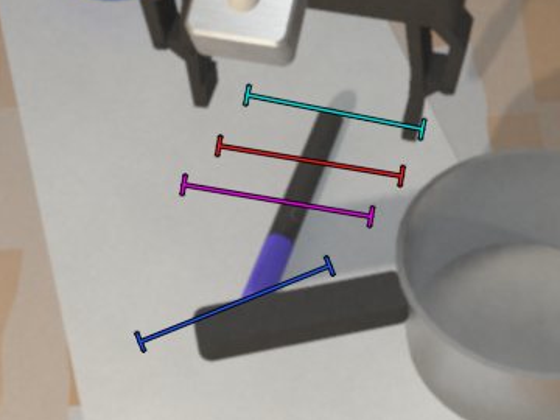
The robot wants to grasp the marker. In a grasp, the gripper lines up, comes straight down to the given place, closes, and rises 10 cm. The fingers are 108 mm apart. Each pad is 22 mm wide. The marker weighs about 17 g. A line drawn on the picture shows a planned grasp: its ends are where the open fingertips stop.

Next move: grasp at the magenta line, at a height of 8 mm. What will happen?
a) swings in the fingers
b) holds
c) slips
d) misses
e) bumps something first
b
